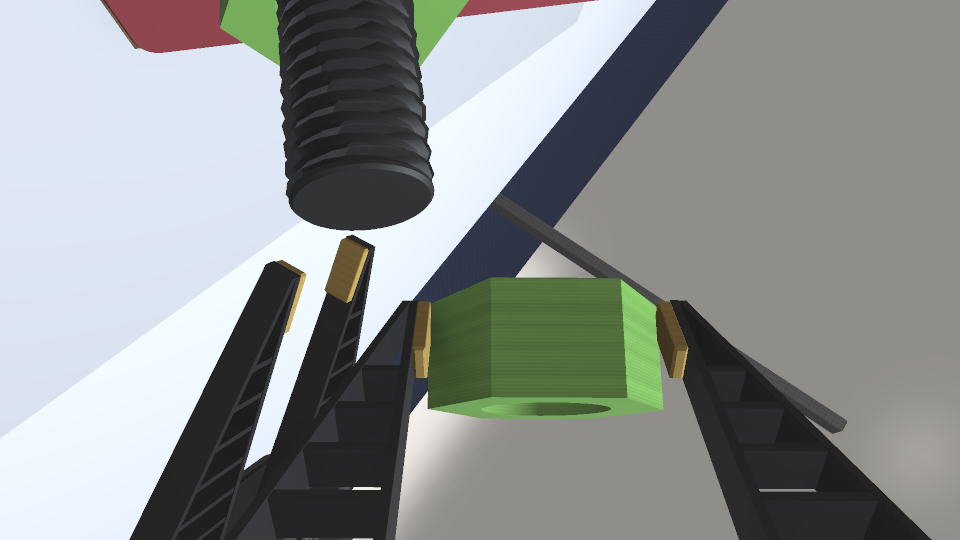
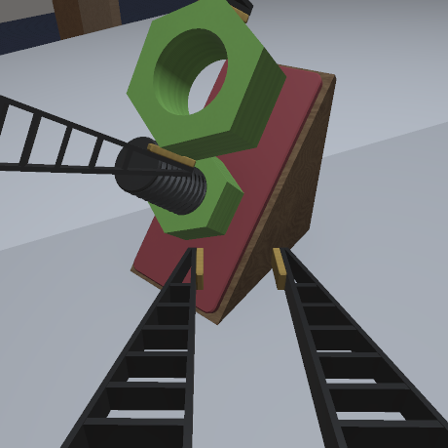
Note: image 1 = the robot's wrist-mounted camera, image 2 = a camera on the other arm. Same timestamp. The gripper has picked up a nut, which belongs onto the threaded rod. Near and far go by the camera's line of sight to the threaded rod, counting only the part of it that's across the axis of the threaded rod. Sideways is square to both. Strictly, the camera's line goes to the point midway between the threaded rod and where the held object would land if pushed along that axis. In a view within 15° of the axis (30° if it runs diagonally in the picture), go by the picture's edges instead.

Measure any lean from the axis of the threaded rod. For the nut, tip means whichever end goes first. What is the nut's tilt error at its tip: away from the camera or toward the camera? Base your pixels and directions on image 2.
The tip is off by 5.3° away from the camera.

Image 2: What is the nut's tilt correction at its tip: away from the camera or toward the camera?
The tip needs 5.3° toward the camera.

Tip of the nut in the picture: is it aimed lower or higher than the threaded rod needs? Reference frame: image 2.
higher

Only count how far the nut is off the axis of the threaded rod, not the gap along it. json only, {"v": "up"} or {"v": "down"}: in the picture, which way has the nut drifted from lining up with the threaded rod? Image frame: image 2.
{"v": "up"}

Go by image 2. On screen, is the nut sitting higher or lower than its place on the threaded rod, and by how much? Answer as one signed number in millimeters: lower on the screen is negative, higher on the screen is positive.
+36 mm

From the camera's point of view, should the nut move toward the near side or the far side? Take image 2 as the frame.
Toward the far side.
